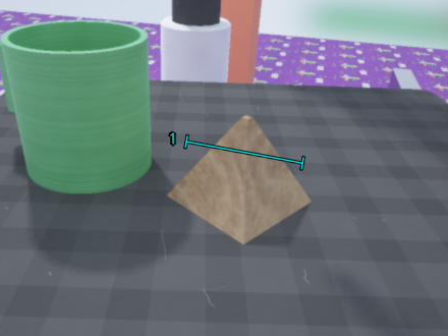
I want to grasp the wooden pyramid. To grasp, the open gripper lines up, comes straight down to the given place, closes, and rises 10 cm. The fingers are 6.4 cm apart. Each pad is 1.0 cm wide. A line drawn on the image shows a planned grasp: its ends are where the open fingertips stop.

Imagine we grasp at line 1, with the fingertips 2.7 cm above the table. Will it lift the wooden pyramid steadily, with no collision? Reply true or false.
false
